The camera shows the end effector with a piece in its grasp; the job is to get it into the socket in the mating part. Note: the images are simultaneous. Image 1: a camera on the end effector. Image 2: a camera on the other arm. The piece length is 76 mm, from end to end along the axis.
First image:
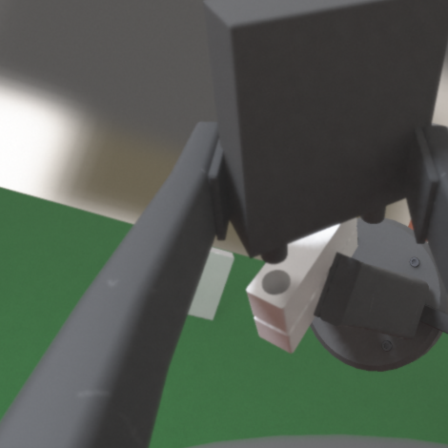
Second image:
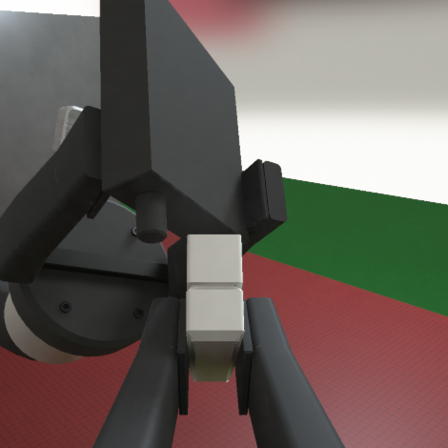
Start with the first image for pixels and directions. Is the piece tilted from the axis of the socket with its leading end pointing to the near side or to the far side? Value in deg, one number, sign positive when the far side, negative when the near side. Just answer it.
-2

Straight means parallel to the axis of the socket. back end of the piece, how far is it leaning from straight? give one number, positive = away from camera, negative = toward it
+2°

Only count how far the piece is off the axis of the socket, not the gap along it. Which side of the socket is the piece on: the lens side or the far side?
the lens side

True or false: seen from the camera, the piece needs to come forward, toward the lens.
False

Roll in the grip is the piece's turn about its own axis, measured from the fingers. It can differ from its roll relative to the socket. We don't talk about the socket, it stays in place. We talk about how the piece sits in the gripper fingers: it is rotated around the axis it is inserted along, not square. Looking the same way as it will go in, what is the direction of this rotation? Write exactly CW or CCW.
CCW

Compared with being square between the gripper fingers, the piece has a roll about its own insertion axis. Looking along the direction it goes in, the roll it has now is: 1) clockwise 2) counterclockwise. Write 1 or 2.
2

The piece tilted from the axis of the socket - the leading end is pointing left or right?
left

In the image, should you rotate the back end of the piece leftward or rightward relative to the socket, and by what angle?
Leftward, 6°

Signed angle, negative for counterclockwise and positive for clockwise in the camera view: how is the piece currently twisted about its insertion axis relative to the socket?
32°

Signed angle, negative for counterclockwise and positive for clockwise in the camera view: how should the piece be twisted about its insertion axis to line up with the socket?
-32°
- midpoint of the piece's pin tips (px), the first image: (325, 234)
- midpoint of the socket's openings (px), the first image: (305, 240)
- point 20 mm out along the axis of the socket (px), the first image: (299, 196)
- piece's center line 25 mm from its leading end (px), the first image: (328, 172)
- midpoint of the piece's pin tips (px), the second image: (187, 257)
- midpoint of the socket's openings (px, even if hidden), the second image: (211, 276)
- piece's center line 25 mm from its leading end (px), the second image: (183, 182)
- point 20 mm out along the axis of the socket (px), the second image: (211, 217)
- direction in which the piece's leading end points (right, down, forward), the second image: [0.06, 0.97, -0.24]
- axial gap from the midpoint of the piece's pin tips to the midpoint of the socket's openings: 5.6 mm
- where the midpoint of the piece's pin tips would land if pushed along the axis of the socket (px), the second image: (187, 274)
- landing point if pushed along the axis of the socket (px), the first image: (326, 246)

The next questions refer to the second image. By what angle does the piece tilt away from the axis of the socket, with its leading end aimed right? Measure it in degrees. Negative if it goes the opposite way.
4

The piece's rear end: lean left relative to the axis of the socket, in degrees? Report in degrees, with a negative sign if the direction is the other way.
4

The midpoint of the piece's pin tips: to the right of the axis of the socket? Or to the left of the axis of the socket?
left

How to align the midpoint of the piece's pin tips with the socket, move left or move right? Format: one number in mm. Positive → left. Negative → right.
-7.2

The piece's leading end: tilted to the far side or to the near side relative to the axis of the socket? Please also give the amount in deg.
5° to the far side

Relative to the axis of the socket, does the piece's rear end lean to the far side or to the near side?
near side
